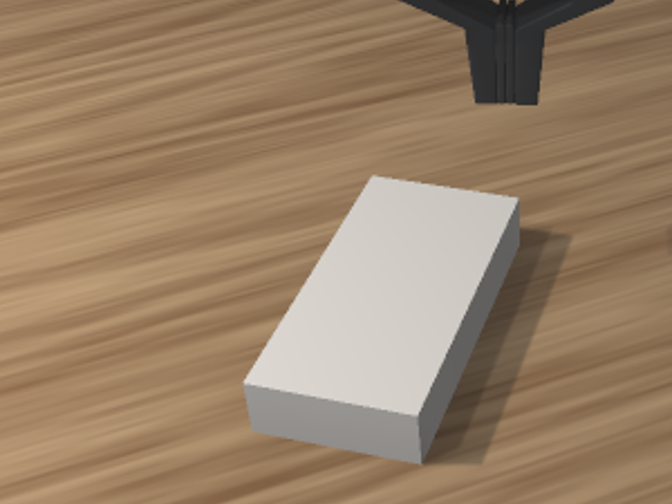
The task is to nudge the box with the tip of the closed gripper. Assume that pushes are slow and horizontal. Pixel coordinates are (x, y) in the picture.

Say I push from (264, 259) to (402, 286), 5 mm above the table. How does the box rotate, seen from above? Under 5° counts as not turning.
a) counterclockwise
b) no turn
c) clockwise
c
